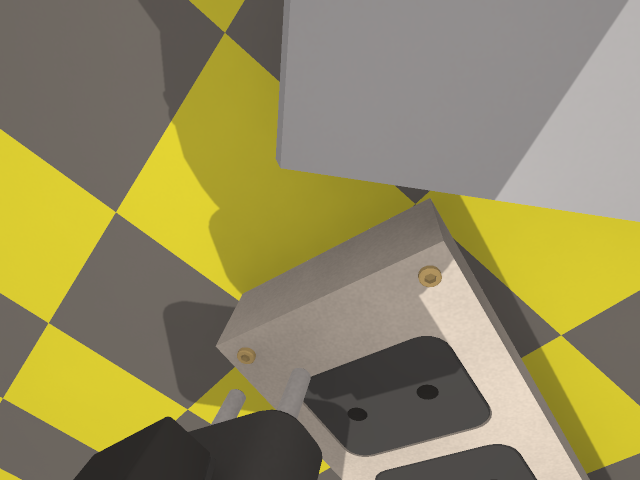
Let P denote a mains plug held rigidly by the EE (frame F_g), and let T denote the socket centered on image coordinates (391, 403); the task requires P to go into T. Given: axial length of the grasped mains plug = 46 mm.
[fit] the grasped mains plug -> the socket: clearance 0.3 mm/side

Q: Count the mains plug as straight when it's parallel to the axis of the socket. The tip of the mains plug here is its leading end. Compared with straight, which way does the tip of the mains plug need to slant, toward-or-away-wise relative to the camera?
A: Toward the camera

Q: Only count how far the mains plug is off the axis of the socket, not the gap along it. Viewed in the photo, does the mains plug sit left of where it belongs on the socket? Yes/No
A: Yes

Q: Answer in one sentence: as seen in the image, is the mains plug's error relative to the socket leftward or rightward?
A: Its error is leftward.

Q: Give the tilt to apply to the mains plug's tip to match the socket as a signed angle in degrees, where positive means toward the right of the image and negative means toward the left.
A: -5.7°

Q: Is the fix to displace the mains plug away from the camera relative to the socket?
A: Yes

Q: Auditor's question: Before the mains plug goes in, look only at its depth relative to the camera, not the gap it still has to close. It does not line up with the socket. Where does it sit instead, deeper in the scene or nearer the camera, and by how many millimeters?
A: Nearer the camera, 5.6 mm
